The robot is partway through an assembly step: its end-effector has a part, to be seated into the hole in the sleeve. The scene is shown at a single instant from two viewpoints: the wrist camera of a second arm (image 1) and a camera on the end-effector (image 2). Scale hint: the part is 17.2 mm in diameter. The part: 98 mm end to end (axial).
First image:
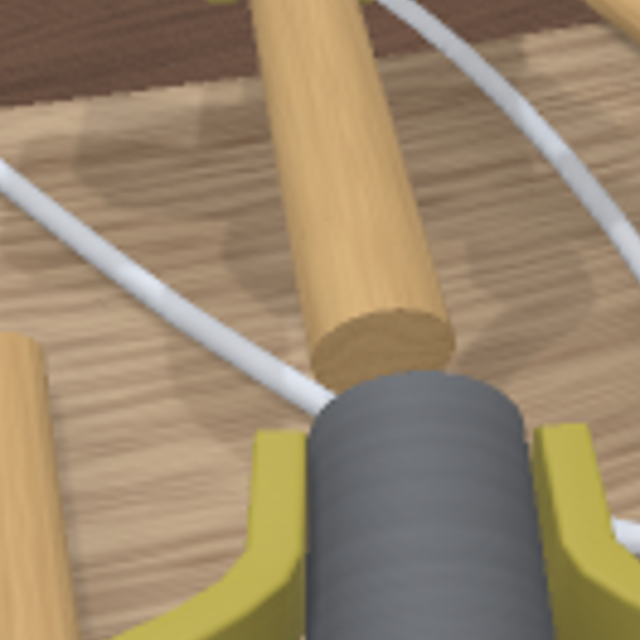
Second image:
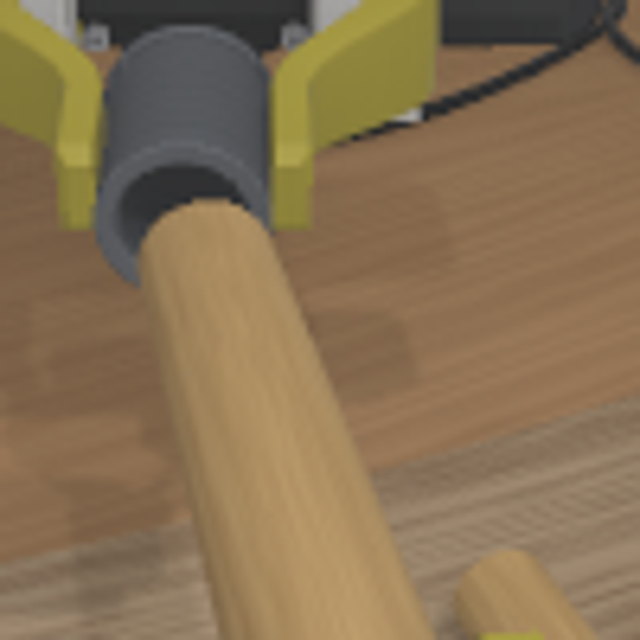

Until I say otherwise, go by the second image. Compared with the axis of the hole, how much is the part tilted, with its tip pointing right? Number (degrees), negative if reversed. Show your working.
Tip at (206, 263)
50 mm back along its center line: (275, 483)
If it were straight, that would be at (198, 524)
The difference has a component of 74.3 px right
At about 10.34 px/mm, that's 74.3 / 10.34 = 7.2 mm
Its rear end leans asin(7.2 / 50) = 8° that way, so its tip points left
So: -8
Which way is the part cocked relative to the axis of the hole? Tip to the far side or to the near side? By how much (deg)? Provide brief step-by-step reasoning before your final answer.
Tip at (206, 263)
50 mm back along its center line: (275, 483)
If it were straight, that would be at (198, 524)
The difference has a component of 38.7 px to the near side
At about 7.8 px/mm, that's 38.7 / 7.8 = 5.0 mm
Its rear end leans asin(5.0 / 50) = 6° that way, so its tip points to the far side
So: 6° to the far side
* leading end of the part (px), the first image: (383, 355)
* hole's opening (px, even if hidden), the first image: (416, 437)
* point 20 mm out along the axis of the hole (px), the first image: (408, 312)
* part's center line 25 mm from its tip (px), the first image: (349, 207)
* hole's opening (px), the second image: (182, 224)
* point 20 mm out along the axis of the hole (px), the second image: (178, 306)
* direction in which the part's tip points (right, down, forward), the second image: [-0.16, -0.24, 0.96]
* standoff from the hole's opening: 11.8 mm
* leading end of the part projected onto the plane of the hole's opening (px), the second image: (207, 217)
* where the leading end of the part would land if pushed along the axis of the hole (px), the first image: (387, 432)
